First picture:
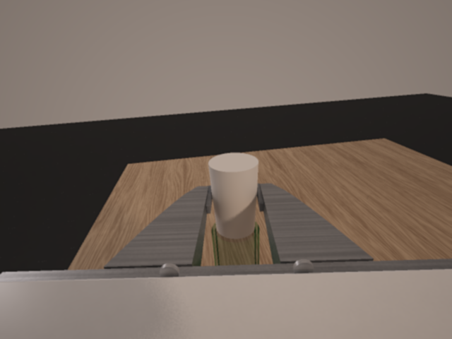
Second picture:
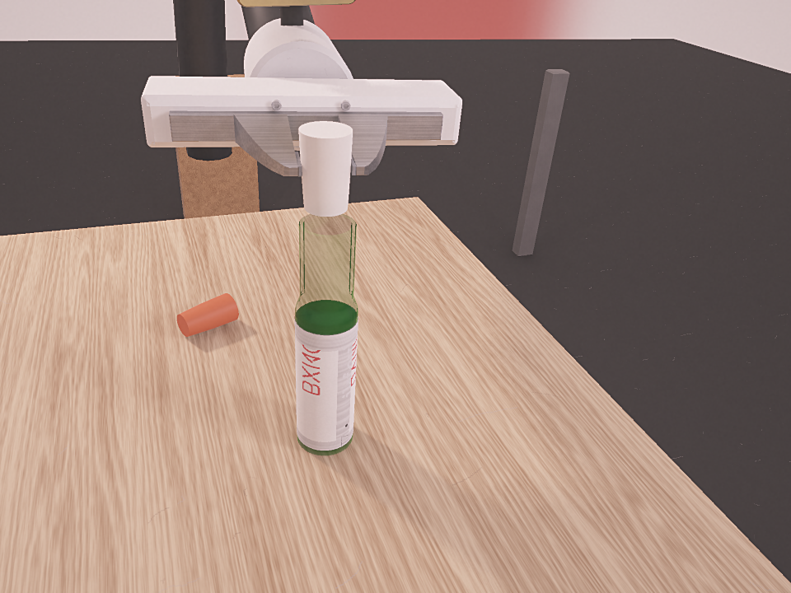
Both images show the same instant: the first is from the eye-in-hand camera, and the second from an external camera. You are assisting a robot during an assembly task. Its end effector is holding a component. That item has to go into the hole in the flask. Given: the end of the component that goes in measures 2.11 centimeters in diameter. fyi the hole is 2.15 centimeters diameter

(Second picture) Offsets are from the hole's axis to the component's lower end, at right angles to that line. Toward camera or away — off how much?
5.2 mm away from the camera.
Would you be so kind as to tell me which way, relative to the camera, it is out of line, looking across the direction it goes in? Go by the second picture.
Away from the camera
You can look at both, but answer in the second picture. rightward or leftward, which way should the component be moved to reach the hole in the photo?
rightward
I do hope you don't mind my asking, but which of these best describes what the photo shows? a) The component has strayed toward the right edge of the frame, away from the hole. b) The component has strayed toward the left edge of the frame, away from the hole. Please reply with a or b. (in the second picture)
b
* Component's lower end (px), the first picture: (235,226)
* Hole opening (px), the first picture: (235,228)
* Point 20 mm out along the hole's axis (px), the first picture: (233,196)
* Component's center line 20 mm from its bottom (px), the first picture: (234,191)
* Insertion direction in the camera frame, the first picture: [0.06, 0.91, 0.41]
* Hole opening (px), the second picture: (327,223)
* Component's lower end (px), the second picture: (325,207)
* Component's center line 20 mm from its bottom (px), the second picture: (325,164)
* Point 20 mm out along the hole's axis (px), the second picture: (328,181)
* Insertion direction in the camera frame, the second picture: [-0.07, 0.85, 0.53]
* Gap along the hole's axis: 5.6 mm
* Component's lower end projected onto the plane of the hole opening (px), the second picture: (325,218)
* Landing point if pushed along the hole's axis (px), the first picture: (236,235)
